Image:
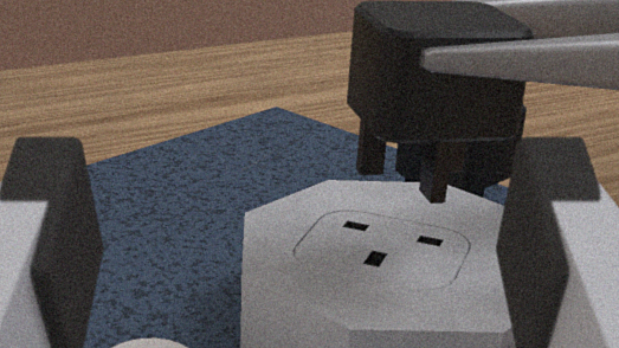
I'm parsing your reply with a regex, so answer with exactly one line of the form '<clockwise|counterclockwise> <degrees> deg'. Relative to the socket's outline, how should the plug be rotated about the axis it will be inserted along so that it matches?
clockwise 34 deg
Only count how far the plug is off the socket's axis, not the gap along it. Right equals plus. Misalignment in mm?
8.4 mm
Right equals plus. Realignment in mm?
-8.4 mm
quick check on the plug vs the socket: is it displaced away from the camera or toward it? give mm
toward the camera, 11.0 mm
